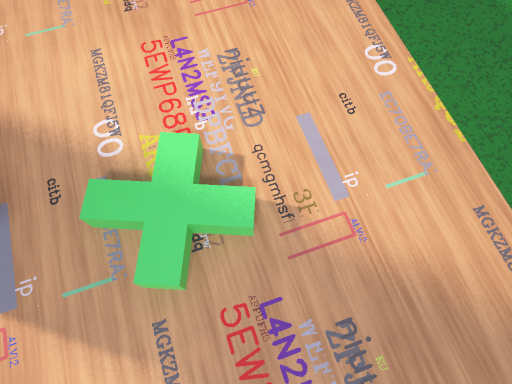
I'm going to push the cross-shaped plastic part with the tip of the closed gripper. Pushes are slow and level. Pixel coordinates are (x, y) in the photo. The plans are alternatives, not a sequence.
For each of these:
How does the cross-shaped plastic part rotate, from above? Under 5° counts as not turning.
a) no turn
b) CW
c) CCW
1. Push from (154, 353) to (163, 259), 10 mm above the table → a
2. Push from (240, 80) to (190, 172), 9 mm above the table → c
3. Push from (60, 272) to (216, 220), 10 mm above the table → c
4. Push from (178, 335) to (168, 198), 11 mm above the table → a
